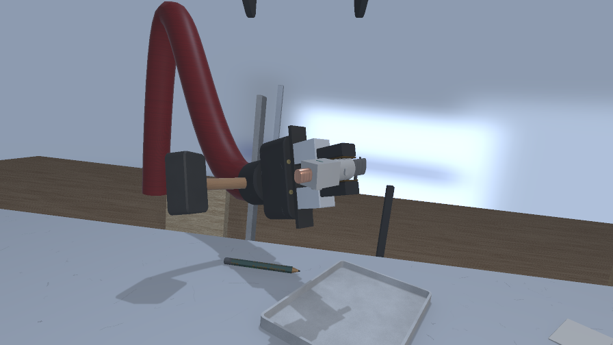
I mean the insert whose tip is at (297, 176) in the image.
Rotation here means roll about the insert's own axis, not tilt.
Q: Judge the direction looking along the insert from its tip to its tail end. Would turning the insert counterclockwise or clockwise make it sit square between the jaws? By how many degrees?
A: 17° counterclockwise
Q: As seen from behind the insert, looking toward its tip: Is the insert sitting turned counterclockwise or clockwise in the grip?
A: Counterclockwise
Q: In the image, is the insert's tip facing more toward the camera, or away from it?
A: Toward
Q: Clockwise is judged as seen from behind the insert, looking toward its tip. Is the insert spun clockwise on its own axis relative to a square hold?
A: No
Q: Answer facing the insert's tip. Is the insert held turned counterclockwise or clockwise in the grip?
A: Clockwise
